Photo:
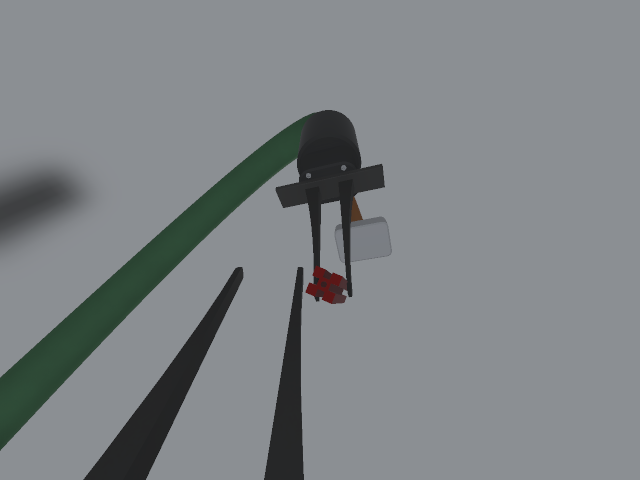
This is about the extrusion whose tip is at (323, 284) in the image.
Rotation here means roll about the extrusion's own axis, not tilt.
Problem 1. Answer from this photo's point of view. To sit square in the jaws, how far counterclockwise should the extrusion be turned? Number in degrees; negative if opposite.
30

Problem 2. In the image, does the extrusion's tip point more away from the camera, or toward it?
toward

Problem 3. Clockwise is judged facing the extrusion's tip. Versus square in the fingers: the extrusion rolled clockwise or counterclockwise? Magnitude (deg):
clockwise, 30°
